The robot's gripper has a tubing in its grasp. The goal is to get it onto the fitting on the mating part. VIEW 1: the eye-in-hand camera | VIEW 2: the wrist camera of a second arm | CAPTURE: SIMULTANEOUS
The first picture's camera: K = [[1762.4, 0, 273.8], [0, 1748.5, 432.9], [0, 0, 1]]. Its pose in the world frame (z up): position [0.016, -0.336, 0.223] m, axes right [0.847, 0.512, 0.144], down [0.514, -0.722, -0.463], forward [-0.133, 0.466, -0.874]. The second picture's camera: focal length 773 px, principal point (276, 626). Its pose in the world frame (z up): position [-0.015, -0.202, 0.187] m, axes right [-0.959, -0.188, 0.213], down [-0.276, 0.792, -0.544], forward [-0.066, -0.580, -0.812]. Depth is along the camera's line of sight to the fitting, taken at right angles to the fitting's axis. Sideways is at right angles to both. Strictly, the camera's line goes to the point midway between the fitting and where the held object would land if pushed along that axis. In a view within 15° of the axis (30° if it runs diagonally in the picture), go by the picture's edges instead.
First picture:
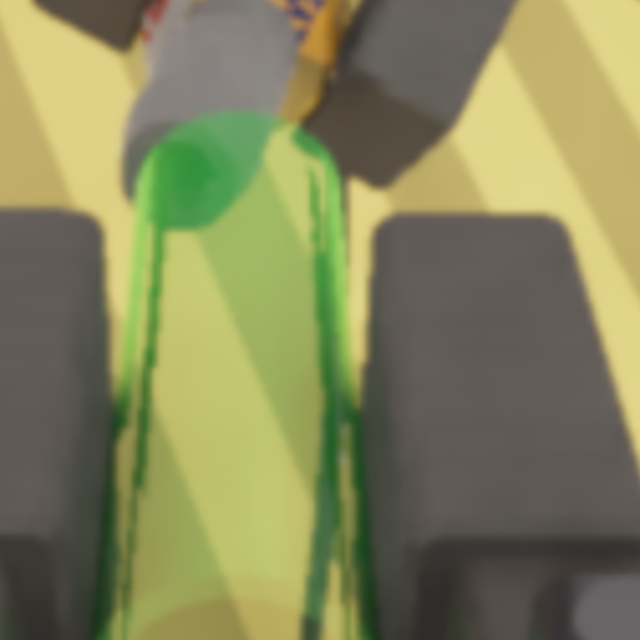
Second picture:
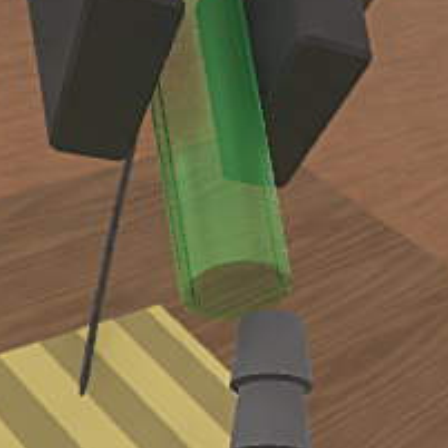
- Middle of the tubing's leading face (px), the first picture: (238, 199)
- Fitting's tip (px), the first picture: (177, 177)
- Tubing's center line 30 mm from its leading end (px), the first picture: (236, 516)
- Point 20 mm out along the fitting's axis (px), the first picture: (116, 307)
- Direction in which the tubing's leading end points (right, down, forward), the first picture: [-0.01, -0.59, 0.81]
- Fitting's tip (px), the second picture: (271, 323)
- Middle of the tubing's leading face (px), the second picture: (237, 294)
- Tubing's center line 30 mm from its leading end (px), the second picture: (193, 39)
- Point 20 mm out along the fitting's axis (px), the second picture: (273, 141)
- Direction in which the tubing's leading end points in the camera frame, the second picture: [0.16, 0.98, -0.08]
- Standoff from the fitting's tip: 2.4 mm
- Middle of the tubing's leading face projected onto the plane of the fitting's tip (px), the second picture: (236, 317)
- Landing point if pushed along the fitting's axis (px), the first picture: (243, 186)

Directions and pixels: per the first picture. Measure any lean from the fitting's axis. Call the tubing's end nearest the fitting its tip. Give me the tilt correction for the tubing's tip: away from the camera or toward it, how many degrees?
Away from the camera, 6°

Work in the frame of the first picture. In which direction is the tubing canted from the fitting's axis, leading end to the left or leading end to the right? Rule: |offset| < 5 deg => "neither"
Left

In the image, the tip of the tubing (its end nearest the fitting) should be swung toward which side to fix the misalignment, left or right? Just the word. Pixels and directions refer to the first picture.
right

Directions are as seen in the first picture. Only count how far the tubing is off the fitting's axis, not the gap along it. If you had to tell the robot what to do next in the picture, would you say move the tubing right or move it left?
I'd say move it left.

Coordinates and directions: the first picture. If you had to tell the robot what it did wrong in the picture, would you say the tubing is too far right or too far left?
I'd say it's too far right.
